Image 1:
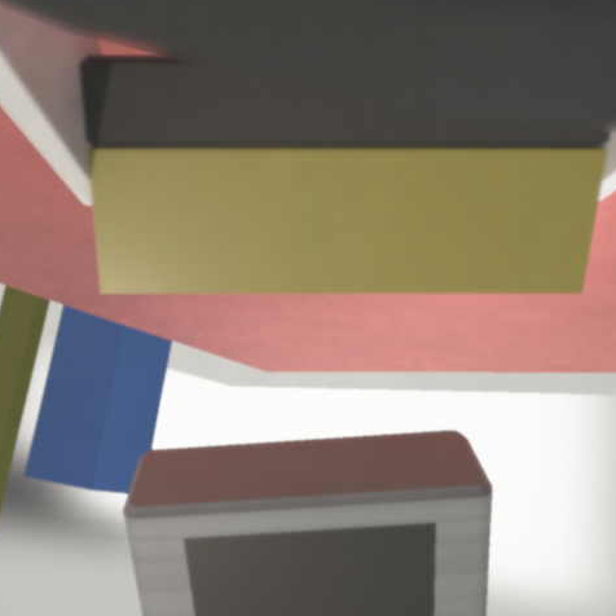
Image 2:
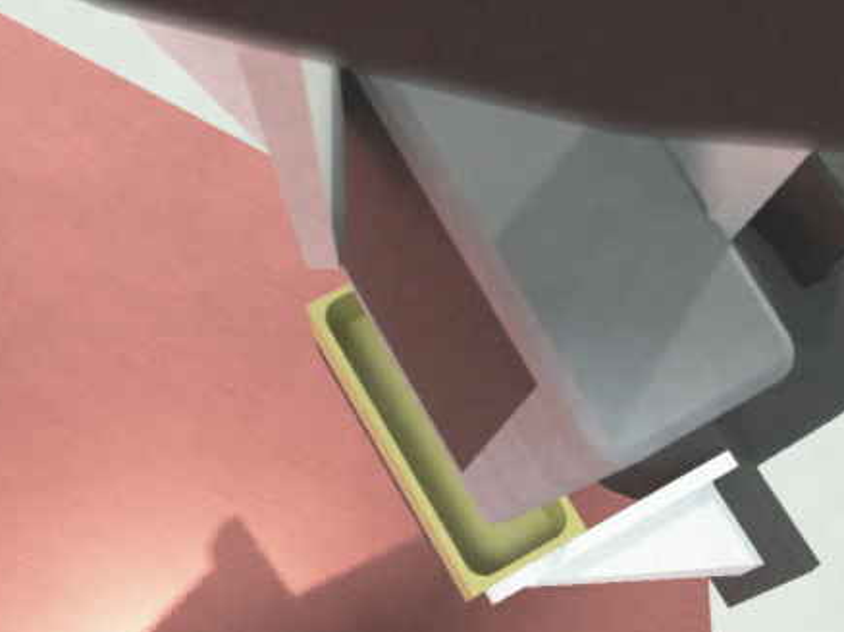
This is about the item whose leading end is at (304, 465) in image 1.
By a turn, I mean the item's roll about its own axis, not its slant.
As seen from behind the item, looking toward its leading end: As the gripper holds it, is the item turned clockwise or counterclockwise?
Counterclockwise
